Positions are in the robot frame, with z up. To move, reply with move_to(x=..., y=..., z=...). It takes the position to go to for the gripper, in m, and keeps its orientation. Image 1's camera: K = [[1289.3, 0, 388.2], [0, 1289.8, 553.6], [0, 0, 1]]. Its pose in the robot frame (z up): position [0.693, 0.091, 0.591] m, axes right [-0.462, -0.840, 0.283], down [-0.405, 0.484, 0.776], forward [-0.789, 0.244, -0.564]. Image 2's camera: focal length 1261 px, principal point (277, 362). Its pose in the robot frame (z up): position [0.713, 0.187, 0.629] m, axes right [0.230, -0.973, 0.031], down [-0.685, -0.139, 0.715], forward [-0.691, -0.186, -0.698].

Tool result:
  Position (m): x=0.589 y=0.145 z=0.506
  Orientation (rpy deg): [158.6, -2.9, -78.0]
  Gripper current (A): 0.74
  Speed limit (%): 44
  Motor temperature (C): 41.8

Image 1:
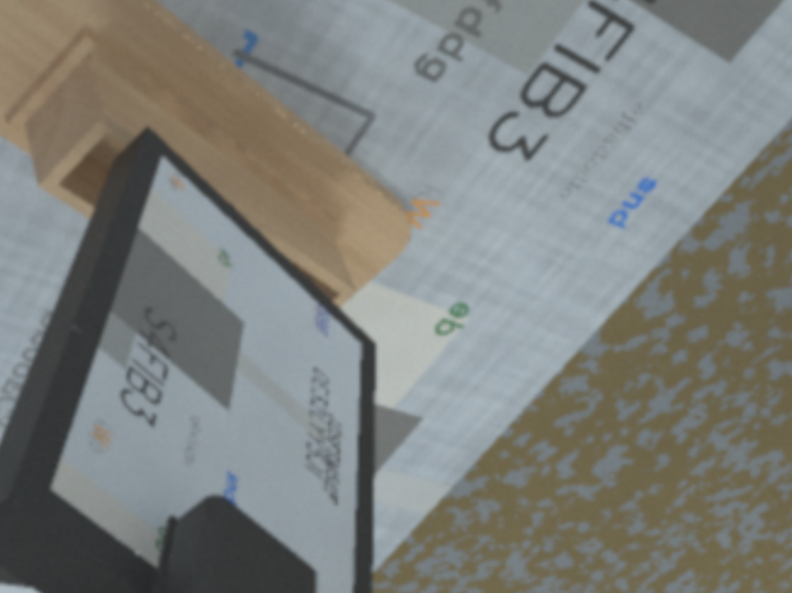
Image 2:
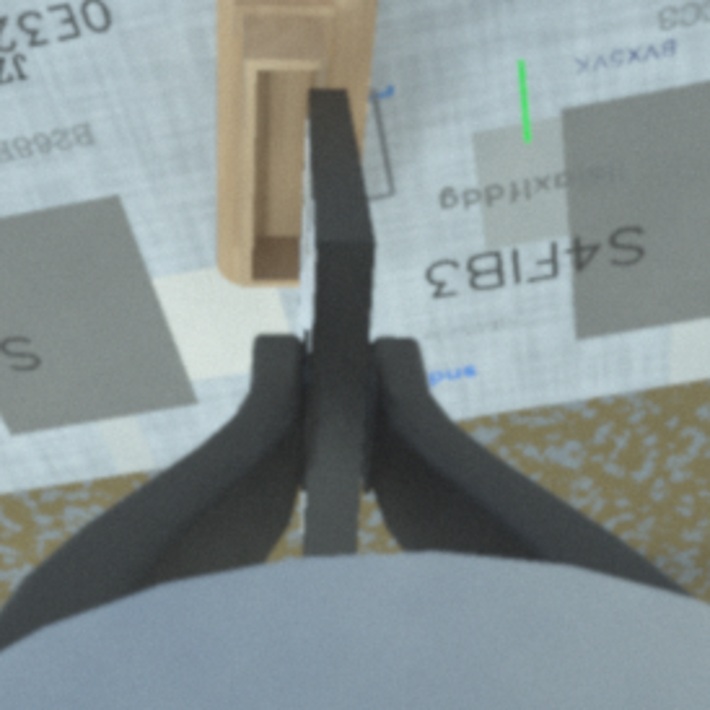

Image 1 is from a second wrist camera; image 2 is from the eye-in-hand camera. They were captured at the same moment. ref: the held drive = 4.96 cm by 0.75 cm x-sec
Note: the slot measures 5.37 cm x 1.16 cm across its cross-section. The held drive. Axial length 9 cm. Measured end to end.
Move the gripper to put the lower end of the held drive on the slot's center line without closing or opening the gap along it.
move_to(x=0.586, y=0.152, z=0.506)

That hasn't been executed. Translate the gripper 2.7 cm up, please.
move_to(x=0.589, y=0.145, z=0.533)
